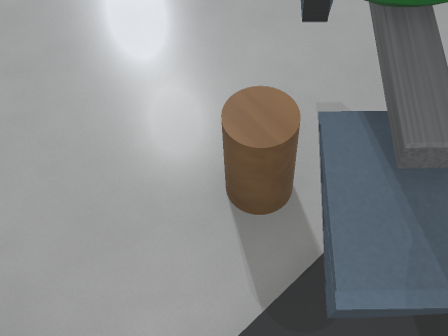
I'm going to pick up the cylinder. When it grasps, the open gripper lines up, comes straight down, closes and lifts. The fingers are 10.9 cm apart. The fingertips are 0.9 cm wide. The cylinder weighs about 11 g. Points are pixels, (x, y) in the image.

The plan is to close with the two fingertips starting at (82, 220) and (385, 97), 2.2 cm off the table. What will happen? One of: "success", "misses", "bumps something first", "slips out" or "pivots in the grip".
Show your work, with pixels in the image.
Way in: clear.
The fingers overlap it by 1.7 cm from their tips.
Width at the pads: 2.3 cm
Once gripped, the pads press on it head-on.
Weight: about 11 g
Center of mass: (259, 153), 0.0 cm horizontally from the middle of where it's gripped
The pads can hold that.
Answer: success
